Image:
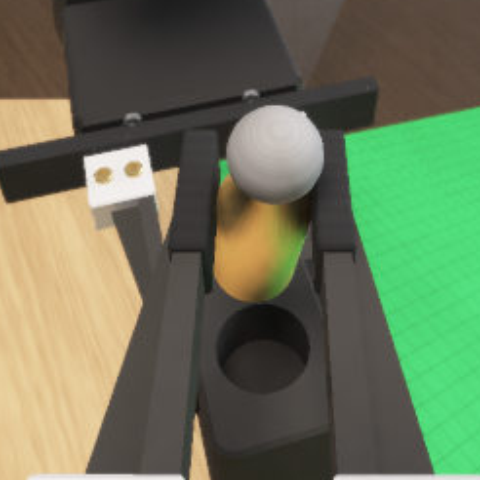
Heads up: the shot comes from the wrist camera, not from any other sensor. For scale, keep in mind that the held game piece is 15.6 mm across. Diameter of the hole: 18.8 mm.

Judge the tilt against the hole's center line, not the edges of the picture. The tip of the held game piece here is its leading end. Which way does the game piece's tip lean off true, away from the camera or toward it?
Away
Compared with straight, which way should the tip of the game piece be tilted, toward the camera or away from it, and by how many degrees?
Toward the camera, 14°
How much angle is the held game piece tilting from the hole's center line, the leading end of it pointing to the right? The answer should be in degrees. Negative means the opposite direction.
-5
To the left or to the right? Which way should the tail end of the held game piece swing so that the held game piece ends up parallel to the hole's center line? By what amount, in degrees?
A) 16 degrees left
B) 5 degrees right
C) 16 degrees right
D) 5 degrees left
D
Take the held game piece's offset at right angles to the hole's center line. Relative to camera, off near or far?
Far
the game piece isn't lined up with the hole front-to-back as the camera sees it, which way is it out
back, away from the camera
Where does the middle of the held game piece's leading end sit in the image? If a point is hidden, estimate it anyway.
(253, 260)
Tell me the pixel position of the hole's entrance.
(262, 346)
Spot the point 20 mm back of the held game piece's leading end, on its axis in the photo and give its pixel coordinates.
(262, 215)
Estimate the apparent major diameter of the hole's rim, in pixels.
94
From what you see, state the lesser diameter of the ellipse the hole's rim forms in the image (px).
89
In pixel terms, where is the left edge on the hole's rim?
(215, 348)
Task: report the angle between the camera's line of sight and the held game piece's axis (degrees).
21
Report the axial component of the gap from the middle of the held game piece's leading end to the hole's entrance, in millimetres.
21.4
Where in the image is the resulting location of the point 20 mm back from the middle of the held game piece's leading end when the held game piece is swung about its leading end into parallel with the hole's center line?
(250, 190)
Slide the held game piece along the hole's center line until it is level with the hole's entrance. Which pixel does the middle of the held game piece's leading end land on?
(255, 323)
